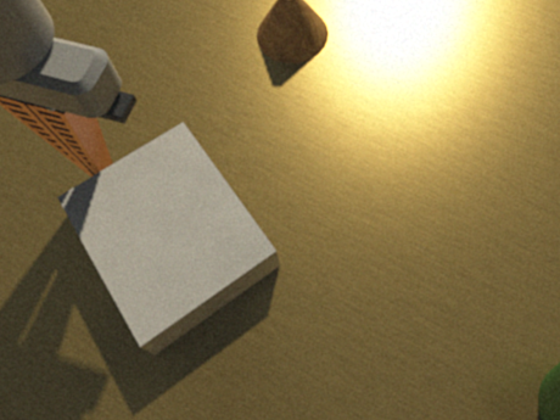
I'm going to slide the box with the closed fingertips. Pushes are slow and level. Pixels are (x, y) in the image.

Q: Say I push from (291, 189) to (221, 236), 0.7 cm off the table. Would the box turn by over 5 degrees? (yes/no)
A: yes

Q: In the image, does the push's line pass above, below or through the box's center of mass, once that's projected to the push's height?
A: Below it

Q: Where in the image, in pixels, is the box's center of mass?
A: (169, 231)

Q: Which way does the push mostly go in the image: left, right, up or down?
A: left
